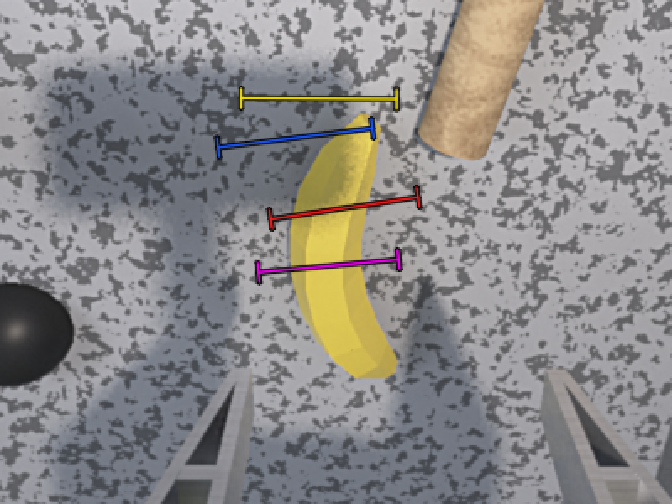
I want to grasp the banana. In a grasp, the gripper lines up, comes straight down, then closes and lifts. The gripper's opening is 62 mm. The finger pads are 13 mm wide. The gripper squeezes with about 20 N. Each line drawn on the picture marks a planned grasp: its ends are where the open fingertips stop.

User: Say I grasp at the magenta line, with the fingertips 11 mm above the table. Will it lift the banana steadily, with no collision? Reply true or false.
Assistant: true
